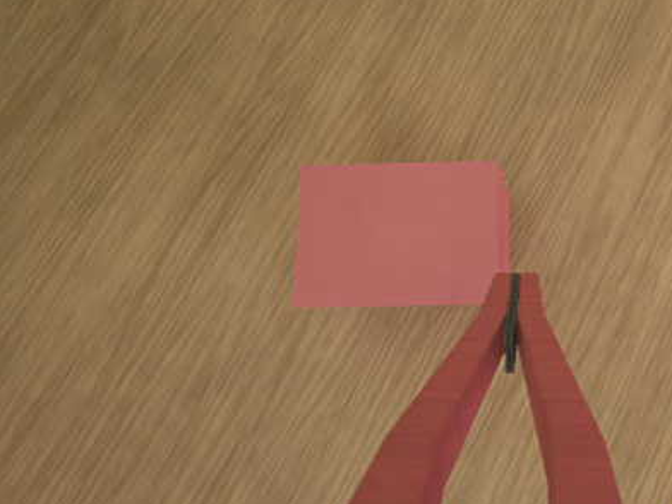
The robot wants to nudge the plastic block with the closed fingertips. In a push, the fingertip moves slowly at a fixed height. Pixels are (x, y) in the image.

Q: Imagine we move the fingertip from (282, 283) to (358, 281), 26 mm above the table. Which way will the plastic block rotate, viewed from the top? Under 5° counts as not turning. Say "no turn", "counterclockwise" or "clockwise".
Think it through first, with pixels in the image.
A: In the image, it goes mostly right.
The center of mass is at (416, 241).
The push's line passes below the center of mass.
Pushing right, below the center of mass, turns it counterclockwise.
Answer: counterclockwise
